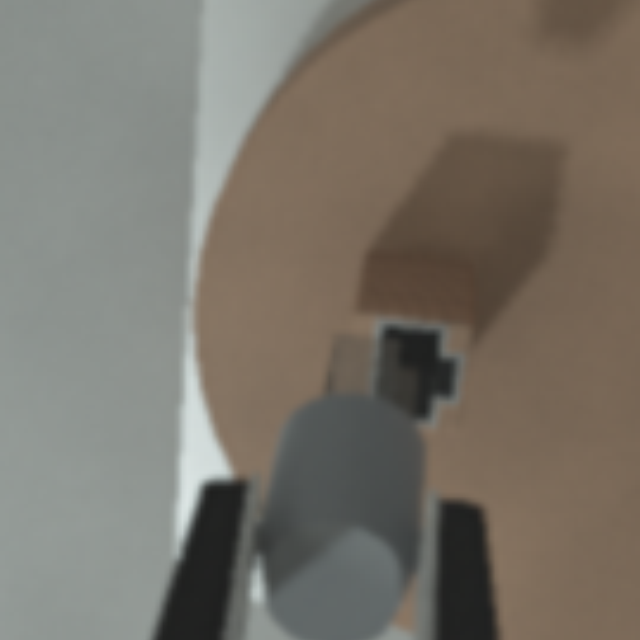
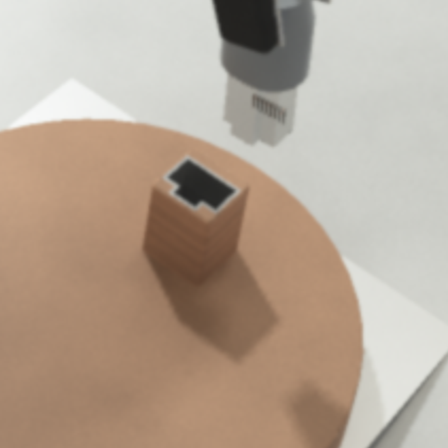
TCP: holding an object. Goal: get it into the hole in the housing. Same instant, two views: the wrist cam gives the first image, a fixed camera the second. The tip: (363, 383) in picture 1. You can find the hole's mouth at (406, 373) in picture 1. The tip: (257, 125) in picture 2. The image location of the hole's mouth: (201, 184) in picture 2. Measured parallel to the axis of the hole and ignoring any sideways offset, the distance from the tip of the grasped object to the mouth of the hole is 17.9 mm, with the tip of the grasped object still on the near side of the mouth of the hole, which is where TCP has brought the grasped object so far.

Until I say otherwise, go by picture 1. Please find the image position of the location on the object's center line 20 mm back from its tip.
(346, 494)
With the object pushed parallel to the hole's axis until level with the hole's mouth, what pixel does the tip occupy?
(375, 312)
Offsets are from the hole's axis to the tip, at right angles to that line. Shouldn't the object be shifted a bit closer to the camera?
No
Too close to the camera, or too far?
Too close.
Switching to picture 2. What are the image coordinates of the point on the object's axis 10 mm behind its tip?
(262, 85)
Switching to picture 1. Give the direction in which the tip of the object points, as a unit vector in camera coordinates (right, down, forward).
[0.06, -0.50, 0.86]
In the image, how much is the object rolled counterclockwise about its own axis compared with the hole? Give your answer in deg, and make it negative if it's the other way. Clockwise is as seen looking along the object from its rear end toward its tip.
0
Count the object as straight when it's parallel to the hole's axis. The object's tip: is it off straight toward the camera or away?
Toward, by 4°.
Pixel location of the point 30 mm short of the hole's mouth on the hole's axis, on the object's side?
(391, 508)
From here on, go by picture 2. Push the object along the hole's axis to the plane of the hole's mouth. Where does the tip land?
(244, 191)
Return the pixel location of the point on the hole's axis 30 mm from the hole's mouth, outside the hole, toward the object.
(222, 71)
